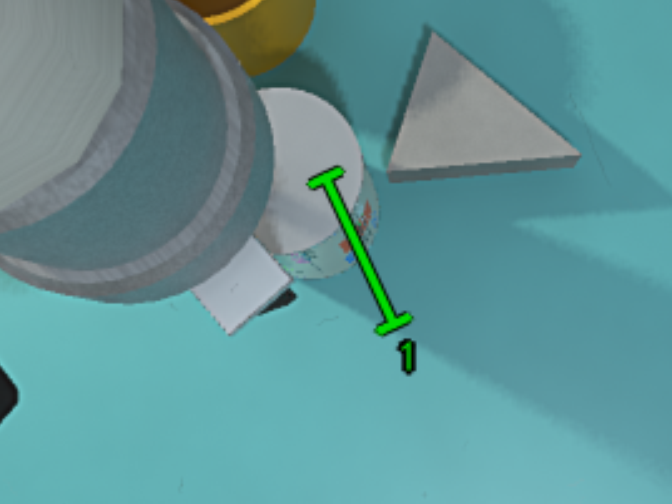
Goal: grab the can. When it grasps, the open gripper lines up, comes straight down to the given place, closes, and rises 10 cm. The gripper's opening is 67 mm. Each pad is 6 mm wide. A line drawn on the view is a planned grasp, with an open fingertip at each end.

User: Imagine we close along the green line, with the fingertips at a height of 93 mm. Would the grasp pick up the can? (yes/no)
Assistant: no
